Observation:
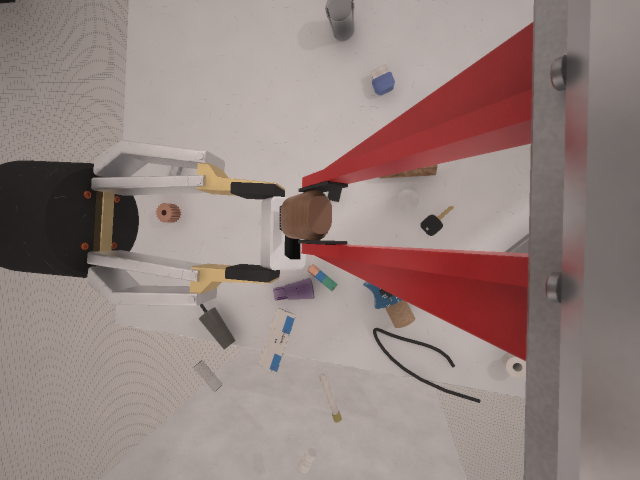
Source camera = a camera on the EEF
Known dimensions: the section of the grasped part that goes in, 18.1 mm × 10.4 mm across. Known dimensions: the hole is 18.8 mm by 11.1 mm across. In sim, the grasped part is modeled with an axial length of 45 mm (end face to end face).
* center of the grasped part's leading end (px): [288, 218]
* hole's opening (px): [292, 244]
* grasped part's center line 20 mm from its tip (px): [300, 217]
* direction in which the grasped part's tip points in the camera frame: [-0.40, -0.04, 0.91]
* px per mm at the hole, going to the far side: 1.4
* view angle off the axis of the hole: 28 degrees
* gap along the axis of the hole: 11.5 mm
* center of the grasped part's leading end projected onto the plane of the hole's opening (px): [279, 219]
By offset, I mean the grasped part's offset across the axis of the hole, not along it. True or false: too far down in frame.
False
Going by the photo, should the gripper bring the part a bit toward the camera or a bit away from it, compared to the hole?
A bit away from the camera, 8.7 mm.
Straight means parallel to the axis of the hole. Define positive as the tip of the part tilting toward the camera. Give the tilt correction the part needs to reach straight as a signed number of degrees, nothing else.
9
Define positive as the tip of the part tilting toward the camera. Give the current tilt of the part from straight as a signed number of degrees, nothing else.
-9
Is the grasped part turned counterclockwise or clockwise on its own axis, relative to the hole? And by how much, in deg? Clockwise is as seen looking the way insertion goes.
0 degrees
